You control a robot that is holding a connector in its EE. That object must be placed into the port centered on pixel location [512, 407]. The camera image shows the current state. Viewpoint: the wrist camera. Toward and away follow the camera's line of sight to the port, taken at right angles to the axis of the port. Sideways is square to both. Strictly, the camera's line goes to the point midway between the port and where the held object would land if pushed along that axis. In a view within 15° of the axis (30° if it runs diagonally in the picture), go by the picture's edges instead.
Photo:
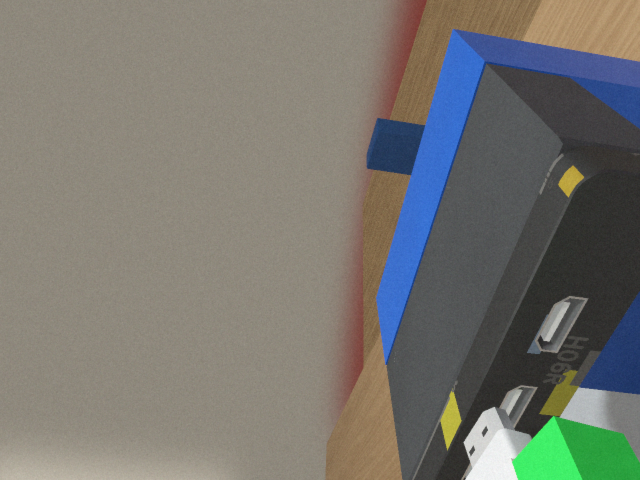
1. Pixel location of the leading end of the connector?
[481, 428]
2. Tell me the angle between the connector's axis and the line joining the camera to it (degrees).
48°
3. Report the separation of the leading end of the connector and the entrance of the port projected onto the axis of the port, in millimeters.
7.4 mm
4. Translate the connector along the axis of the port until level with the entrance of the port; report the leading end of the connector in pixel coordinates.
[473, 402]
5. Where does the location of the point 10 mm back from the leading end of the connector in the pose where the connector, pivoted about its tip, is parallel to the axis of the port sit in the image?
[493, 469]
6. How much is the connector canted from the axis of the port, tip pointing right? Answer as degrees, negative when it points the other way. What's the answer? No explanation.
-4
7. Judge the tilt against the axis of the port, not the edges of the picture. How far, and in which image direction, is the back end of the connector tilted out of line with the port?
4° to the right
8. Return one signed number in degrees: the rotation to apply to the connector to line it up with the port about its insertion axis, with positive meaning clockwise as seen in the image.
-10
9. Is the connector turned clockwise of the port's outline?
Yes.
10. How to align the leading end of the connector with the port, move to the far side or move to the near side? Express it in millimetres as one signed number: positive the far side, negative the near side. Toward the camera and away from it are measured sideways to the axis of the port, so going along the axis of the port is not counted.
5.3
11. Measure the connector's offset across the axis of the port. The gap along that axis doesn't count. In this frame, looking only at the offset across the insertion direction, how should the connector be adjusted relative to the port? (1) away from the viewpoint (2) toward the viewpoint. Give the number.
1
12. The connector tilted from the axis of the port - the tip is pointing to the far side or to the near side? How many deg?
far side, 6°
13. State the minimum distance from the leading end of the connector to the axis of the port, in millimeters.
9.8 mm
